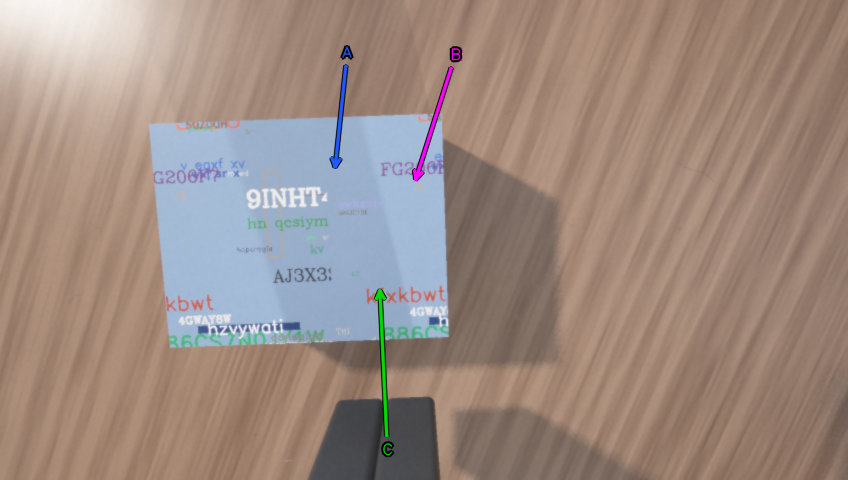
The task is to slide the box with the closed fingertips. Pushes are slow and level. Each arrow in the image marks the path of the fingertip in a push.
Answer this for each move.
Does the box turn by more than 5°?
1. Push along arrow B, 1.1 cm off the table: Yes
